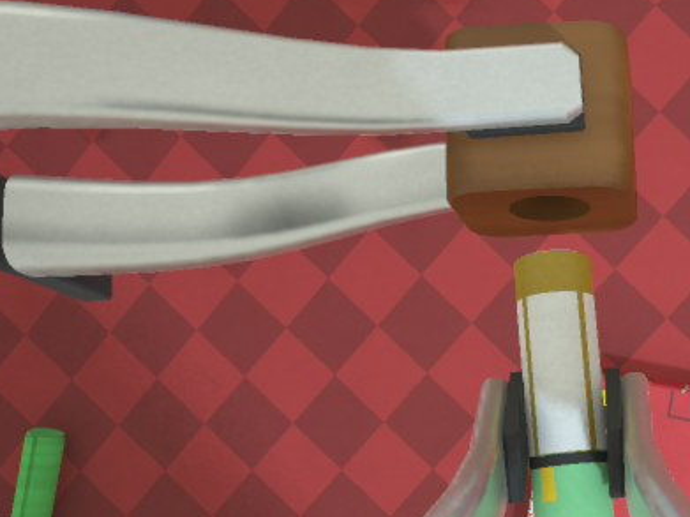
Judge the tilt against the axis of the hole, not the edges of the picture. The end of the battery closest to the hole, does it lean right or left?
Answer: It leans left.
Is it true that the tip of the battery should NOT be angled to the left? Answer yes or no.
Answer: yes
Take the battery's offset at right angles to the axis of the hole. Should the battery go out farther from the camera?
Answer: Yes
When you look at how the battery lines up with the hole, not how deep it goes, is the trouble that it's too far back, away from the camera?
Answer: No
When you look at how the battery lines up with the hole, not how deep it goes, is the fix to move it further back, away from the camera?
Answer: Yes
